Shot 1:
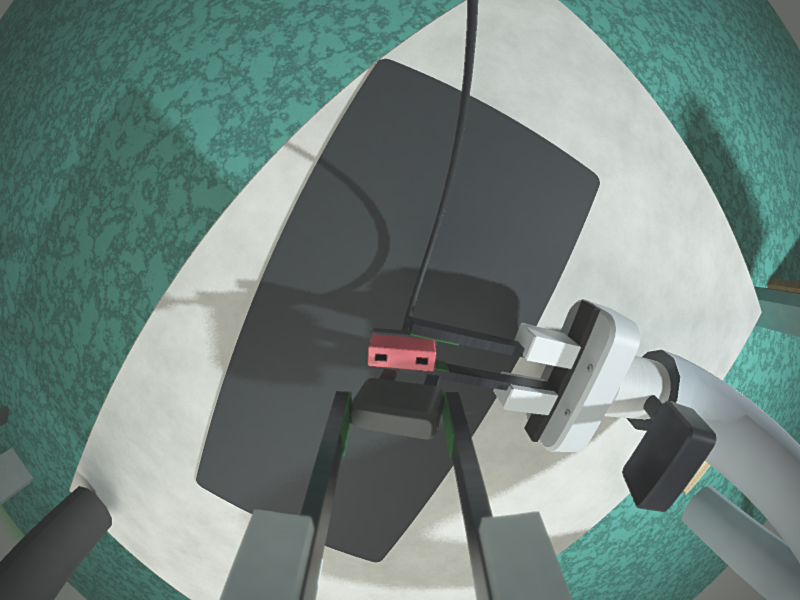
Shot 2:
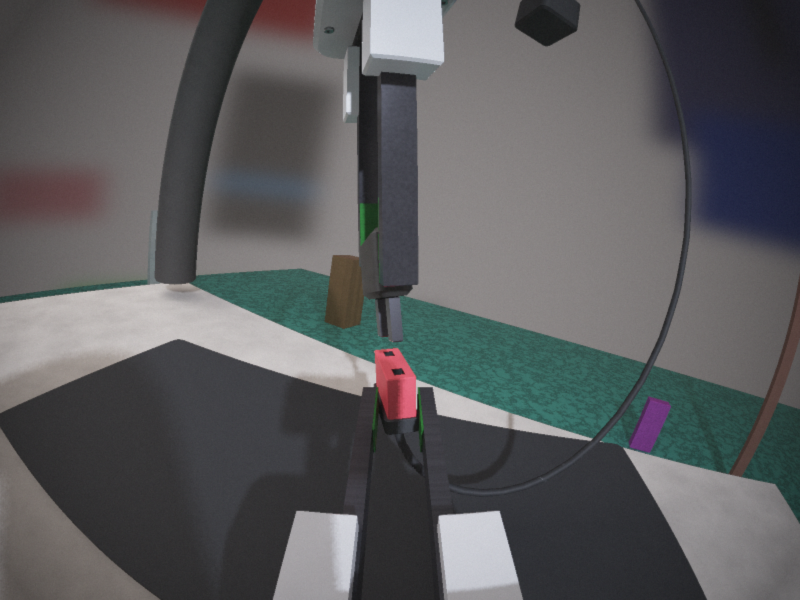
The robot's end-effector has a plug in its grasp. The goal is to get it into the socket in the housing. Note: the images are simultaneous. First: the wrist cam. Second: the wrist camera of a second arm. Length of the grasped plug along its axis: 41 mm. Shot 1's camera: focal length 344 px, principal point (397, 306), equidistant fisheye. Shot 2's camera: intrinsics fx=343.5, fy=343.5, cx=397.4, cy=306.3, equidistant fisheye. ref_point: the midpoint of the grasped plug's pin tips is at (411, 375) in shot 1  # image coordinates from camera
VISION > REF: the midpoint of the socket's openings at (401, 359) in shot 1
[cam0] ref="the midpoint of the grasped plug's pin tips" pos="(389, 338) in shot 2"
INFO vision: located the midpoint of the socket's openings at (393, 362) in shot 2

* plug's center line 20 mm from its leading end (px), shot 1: (402, 396)
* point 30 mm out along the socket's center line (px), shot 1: (398, 388)
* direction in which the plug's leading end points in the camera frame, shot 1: [0.24, -0.31, 0.92]
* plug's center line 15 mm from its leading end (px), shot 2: (386, 301)
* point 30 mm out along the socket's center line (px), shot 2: (391, 292)
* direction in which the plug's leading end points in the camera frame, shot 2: [0.08, 1.00, 0.02]
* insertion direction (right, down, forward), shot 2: [0.02, 0.98, 0.20]
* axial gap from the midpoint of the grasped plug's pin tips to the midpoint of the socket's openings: 0.012 m
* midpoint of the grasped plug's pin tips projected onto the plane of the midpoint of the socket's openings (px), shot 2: (390, 367)
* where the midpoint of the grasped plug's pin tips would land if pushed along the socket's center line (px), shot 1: (412, 363)
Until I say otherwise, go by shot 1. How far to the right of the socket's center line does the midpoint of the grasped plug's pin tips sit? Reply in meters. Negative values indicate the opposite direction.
0.006
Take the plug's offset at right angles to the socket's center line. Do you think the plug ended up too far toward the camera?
No
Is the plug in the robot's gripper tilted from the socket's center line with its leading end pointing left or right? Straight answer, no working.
right
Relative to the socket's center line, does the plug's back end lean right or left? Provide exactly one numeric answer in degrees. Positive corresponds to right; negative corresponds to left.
-11
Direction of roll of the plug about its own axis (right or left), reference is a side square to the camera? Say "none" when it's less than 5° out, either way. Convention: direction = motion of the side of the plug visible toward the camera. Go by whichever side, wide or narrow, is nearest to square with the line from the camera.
left
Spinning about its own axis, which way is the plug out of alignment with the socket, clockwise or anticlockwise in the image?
It's out anticlockwise.
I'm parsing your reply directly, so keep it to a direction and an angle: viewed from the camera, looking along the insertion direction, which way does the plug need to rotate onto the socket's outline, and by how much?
clockwise 4°
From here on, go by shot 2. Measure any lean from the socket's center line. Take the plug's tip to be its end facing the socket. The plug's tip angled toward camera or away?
toward
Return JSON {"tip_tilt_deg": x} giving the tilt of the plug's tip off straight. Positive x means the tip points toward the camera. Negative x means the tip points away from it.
{"tip_tilt_deg": 11}
